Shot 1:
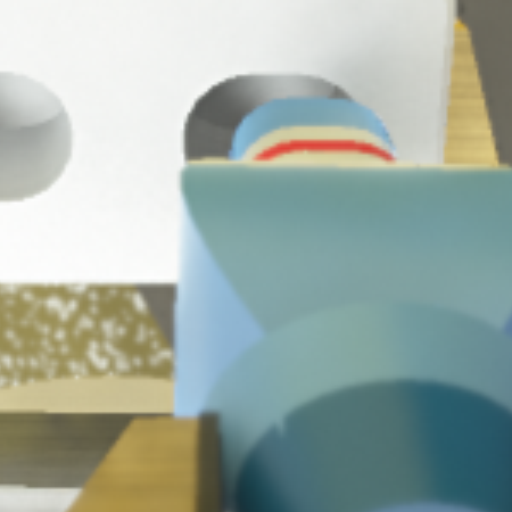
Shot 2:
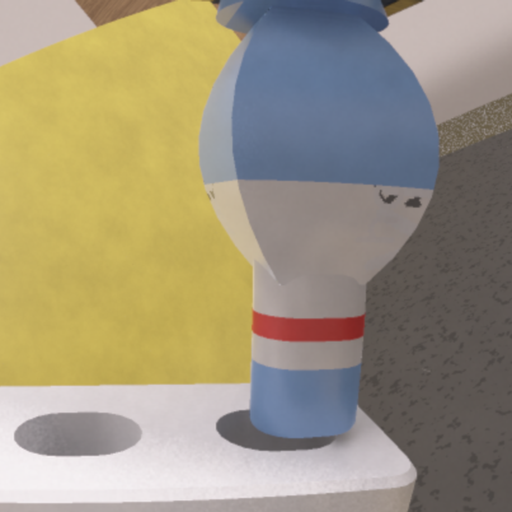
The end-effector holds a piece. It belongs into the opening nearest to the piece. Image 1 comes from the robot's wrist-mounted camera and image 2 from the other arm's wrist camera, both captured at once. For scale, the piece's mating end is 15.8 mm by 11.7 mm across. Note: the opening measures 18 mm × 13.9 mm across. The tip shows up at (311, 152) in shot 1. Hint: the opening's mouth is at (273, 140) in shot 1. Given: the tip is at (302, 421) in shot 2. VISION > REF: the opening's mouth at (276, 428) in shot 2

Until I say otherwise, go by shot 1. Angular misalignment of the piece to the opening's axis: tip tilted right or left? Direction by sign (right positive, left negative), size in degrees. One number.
+1
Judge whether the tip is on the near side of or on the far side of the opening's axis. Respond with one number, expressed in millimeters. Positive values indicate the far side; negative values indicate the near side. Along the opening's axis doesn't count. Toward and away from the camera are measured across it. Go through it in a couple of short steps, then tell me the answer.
Shot 1: tip at (311, 152), opening at (273, 140)
Shot 2: tip at (302, 421), opening at (276, 428)
Let g be the gap along the axis, d the offset away from shot 1's camera, and s the offset to the right in shot 1
s ≈ 3.2 mm
In shot 1 it looks 2.0 mm out along the axis: 0.39 g + 0.92 d - 0.03 s = 2.0
In shot 2 it looks 1.4 mm out along the axis: 0.91 g - 0.34 d + 0.24 s = 1.4
Solving: g = 1.3 mm, d = 1.7 mm
Answer: +1.7
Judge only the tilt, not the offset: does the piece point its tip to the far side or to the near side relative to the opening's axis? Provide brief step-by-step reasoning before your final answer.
Tip at (311, 152)
50 mm back along its center line: (370, 397)
If it were straight, that would be at (392, 430)
The difference has a component of 37.3 px to the near side
At about 12.15 px/mm, that's 37.3 / 12.15 = 3.1 mm
Its rear end leans asin(3.1 / 50) = 4° that way, so its tip points to the far side
Answer: far side
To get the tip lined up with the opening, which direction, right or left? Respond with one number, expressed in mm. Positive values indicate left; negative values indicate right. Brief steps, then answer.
Tip at (311, 152), opening at (273, 140)
Gap along the axis ≈ 1.3 mm
Pushed straight in, it lands at (309, 147)
Its miss has a component of 33.1 px right
Scale that way ≈ 10.18 px/mm
Offset = 33.1 / 10.18 = 3.3 mm
Answer: +3.3
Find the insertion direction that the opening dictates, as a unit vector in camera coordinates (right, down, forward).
[-0.07, -0.33, 0.94]
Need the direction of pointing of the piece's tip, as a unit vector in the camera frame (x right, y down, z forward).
[-0.04, -0.28, 0.96]
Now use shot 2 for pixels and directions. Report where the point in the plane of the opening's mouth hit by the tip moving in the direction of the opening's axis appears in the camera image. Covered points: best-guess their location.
(301, 429)
